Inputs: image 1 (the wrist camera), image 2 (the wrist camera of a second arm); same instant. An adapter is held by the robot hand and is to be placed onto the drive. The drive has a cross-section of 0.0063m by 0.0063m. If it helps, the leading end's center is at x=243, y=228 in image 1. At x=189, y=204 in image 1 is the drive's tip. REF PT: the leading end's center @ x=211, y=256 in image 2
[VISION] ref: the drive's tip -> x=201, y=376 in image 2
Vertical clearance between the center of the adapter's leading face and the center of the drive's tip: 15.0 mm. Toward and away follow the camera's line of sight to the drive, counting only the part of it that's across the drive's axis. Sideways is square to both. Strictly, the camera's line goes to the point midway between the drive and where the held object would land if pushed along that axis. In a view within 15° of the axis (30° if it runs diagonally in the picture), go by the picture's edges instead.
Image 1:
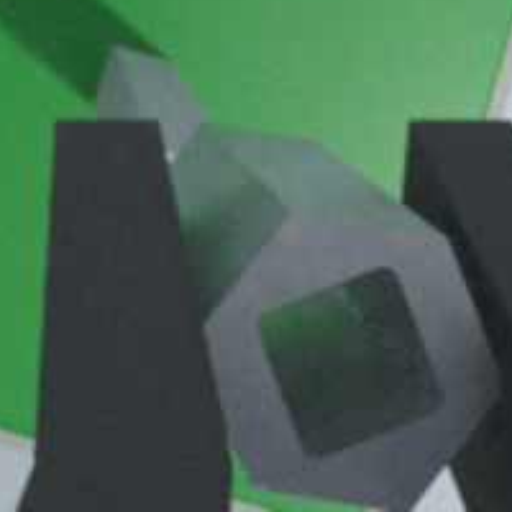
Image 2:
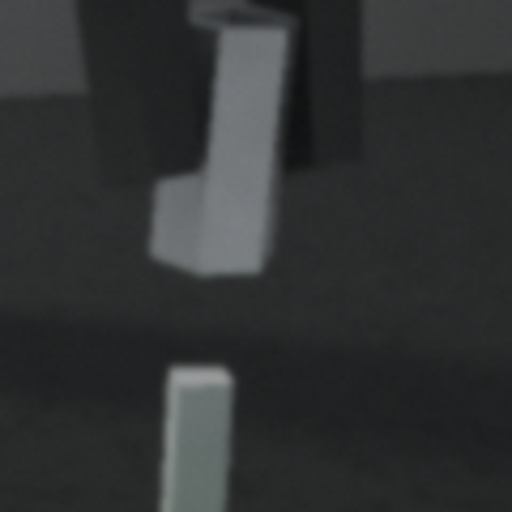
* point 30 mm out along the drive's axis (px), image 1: x=271, y=381
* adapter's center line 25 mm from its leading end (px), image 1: x=343, y=353
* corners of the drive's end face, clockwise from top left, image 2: x=169, y=368, x=223, y=368, x=233, y=384, x=178, y=385
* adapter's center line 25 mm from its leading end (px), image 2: x=234, y=29
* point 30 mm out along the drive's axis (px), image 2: x=216, y=115
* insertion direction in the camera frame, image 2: [-0.01, 0.93, 0.36]
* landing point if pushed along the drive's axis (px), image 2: x=203, y=385
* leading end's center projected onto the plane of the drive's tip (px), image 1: x=206, y=160
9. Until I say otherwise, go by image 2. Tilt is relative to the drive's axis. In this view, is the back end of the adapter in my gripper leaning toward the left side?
No
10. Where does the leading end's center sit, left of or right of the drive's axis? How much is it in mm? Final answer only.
0 mm
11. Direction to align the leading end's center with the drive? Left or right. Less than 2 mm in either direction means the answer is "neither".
neither
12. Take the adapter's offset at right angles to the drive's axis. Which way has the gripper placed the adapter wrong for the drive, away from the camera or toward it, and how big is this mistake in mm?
Toward the camera, 3 mm.
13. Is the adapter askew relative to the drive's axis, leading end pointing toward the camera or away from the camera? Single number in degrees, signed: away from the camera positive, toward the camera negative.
5
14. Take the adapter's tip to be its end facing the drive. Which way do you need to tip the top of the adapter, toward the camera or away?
away
